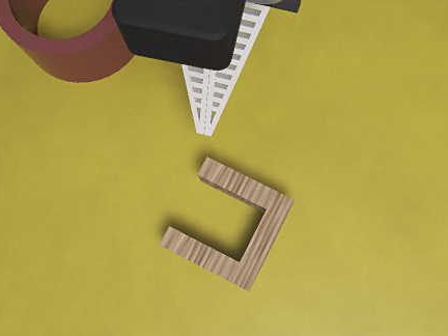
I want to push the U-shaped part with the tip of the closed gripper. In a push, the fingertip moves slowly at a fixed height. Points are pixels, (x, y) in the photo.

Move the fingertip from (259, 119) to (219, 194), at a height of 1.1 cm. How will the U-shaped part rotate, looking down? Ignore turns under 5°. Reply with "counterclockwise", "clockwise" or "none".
counterclockwise
